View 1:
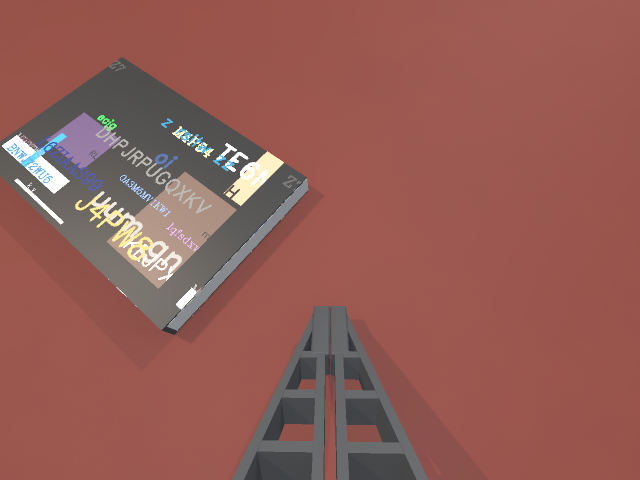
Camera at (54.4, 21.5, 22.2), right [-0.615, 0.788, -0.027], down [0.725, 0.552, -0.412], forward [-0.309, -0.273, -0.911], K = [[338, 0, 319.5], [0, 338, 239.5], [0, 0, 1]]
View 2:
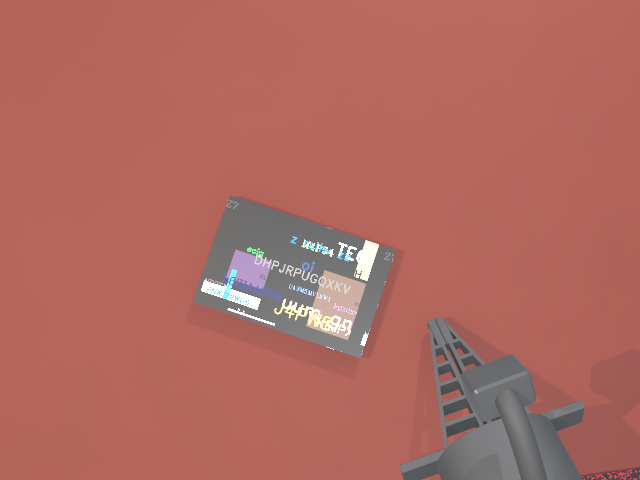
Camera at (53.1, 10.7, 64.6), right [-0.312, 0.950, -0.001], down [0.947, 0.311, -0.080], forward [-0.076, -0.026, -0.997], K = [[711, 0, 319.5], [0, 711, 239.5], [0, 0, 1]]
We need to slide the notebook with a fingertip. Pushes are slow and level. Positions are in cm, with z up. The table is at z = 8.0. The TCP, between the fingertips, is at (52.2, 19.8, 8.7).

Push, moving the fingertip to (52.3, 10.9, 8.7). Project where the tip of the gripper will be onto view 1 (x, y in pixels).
(176, 200)

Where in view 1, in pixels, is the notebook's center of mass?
(143, 173)

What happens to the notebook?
It slides along with almost no turn.
